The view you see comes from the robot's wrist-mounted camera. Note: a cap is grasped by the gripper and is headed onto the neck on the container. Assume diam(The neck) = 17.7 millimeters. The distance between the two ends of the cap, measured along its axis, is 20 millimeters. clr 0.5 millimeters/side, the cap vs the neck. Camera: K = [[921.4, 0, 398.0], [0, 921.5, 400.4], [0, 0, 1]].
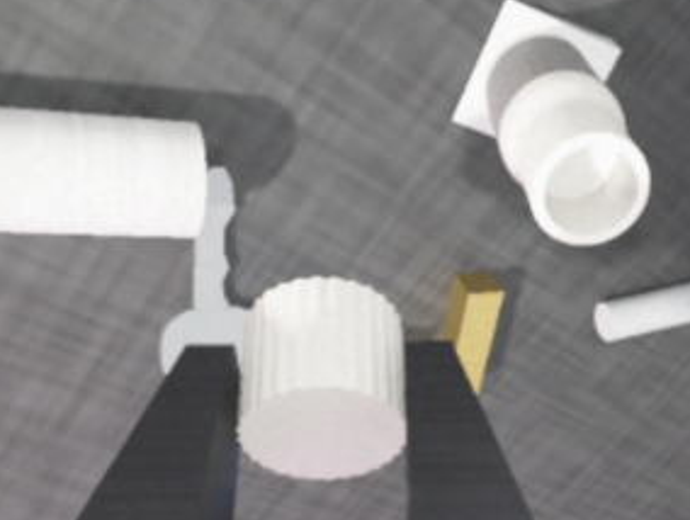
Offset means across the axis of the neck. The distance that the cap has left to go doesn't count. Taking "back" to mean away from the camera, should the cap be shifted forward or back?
forward
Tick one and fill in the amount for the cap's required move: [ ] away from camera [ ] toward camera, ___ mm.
Toward camera, 11.8 mm
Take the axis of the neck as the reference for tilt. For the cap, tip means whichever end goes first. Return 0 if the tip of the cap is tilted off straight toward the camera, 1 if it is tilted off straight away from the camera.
0
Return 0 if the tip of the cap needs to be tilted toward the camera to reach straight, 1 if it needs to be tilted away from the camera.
1
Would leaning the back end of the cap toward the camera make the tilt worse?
No
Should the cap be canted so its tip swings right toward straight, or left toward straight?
Left
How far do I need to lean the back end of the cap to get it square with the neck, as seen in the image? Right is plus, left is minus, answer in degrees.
3°
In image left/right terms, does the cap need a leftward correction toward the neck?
No
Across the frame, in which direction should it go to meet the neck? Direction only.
right
